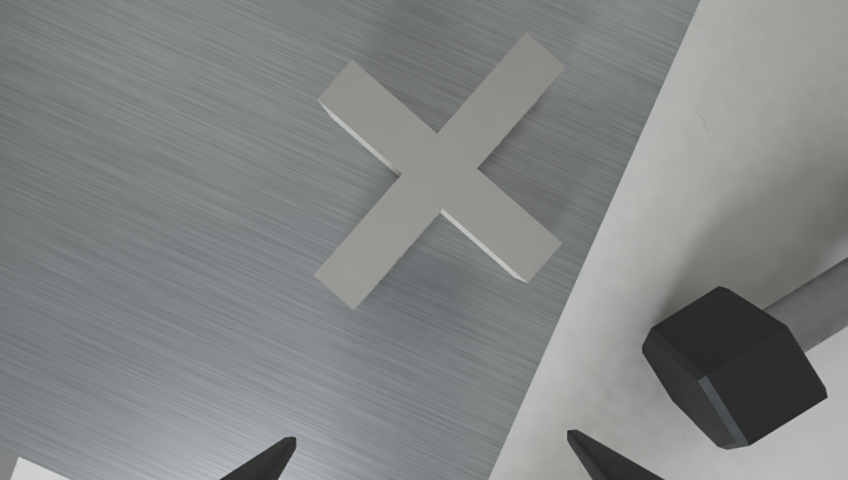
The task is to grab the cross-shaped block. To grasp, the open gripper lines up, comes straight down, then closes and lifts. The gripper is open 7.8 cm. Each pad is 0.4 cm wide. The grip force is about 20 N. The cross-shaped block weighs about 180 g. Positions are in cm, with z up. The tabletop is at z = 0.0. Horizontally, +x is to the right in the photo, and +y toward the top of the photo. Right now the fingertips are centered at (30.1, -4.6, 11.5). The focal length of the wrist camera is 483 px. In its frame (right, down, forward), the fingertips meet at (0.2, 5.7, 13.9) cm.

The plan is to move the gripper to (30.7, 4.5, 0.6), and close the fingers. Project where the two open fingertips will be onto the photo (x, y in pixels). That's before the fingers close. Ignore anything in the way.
(363, 177) and (515, 173)

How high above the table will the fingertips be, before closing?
0.6 cm

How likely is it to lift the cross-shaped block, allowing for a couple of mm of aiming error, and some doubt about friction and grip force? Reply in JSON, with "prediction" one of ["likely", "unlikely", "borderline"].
{"prediction": "likely"}

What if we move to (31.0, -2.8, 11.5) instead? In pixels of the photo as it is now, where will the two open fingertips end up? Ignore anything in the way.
(328, 379) and (598, 372)

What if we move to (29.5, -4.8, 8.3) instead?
(303, 411) and (523, 406)

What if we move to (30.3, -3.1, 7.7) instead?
(328, 357) and (540, 351)

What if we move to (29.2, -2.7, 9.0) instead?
(289, 357) and (519, 351)

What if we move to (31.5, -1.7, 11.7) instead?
(344, 344) and (617, 337)

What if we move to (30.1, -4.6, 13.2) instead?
(279, 469) and (585, 462)

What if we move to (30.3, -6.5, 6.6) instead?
(333, 438) and (533, 433)
